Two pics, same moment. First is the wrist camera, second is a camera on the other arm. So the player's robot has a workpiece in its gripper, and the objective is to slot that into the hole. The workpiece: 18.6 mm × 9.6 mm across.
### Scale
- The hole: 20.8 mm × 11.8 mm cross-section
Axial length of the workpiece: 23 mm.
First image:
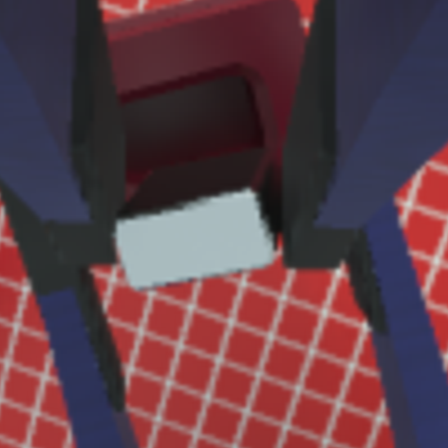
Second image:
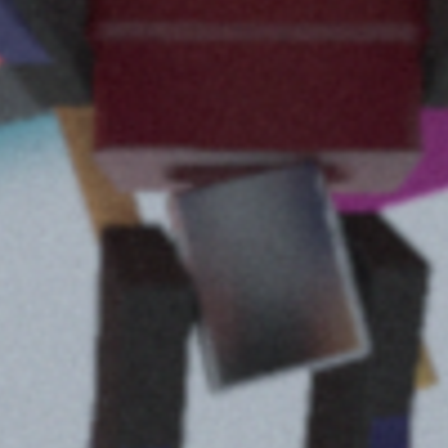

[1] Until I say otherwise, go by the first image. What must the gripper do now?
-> Tilt the workpiece's back end 14 degrees right and 4 degrees up in the image, pivoting on its leading end. Shift the workpiece 3.8 mm left and 7.5 mm up in the image. Then push it straight in.
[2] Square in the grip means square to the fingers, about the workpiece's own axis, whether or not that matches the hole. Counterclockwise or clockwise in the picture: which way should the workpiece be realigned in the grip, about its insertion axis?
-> clockwise
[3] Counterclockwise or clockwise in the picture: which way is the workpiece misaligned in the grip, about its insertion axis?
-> counterclockwise
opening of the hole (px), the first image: (188, 133)
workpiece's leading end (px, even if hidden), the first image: (218, 189)
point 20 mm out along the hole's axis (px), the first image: (200, 160)
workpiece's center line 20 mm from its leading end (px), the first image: (195, 235)
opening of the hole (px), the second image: (258, 174)
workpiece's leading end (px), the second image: (242, 181)
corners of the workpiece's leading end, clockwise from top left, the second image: (167, 193), (316, 156), (311, 170), (172, 205)
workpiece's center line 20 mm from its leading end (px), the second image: (285, 349)
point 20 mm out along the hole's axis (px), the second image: (258, 336)
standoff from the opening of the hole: 2.3 mm
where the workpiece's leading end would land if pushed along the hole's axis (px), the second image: (242, 162)
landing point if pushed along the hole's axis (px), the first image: (217, 186)
